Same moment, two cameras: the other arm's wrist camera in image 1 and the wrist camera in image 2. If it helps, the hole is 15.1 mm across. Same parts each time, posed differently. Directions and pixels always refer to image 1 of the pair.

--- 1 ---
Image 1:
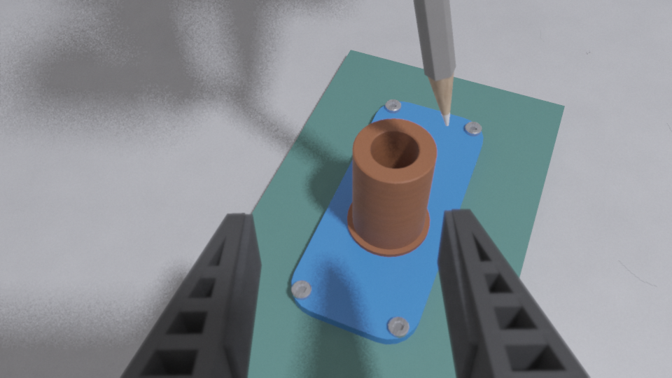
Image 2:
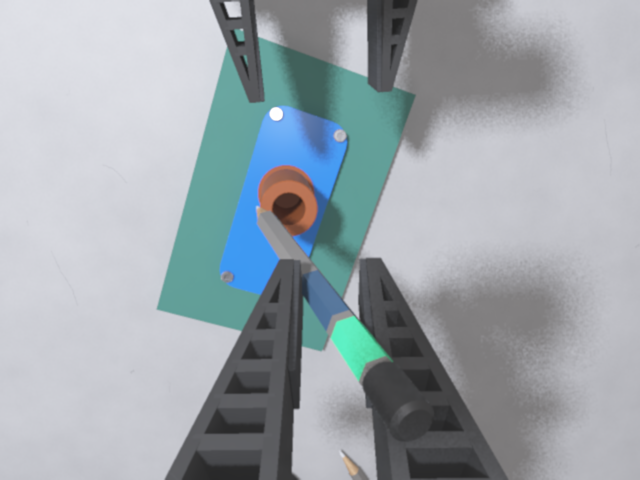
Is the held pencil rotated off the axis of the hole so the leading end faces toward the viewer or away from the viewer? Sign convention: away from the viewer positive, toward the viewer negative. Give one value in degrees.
-3

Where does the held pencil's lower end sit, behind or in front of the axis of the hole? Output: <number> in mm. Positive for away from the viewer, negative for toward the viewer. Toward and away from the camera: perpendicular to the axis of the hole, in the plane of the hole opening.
-3.4

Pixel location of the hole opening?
(394, 148)

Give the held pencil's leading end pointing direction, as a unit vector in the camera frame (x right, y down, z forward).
[0.23, 0.64, 0.74]

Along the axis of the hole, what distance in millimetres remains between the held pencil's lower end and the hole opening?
17.2 mm

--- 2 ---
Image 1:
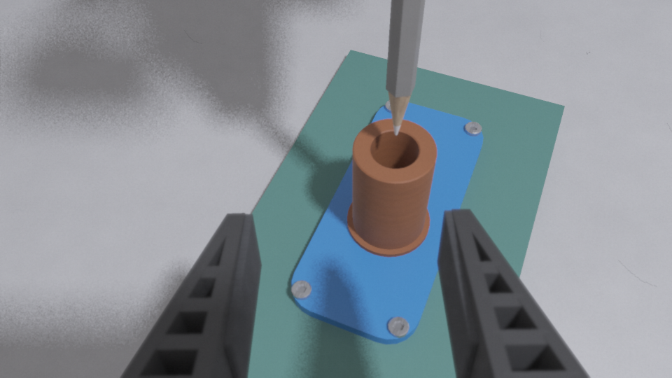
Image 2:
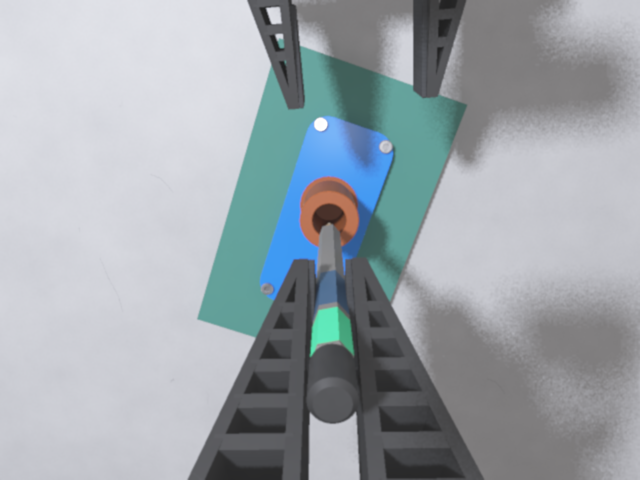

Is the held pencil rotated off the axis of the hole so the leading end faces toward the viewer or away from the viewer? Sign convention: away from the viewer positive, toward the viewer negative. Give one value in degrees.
0

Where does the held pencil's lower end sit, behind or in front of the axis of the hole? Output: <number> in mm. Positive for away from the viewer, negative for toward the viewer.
0.0

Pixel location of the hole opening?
(394, 148)

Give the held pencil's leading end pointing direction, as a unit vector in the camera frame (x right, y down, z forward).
[0.02, 0.58, 0.81]

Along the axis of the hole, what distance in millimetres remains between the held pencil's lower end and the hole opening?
6.8 mm
